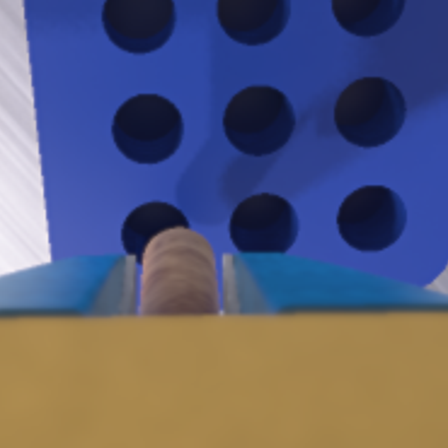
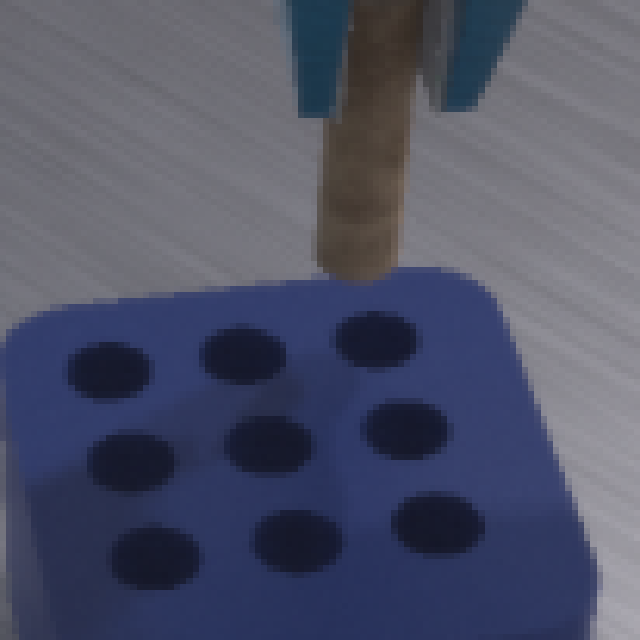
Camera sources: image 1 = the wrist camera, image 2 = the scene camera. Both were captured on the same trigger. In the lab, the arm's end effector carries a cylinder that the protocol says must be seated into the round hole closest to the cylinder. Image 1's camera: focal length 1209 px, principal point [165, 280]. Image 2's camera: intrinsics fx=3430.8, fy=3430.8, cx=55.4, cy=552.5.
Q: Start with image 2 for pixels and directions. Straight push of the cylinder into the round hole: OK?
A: No. Shift the cylinder 2.9 mm to the right and 0.5 mm away from the viewer. Then push it straight in.
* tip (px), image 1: [179, 262]
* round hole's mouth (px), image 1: [156, 235]
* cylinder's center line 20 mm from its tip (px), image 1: [179, 312]
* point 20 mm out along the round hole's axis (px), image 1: [159, 278]
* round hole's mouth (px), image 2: [376, 340]
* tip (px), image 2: [355, 255]
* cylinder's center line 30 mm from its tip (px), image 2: [375, 40]
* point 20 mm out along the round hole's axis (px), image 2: [383, 205]
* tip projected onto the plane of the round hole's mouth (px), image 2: [351, 341]
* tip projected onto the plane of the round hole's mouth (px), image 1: [175, 235]
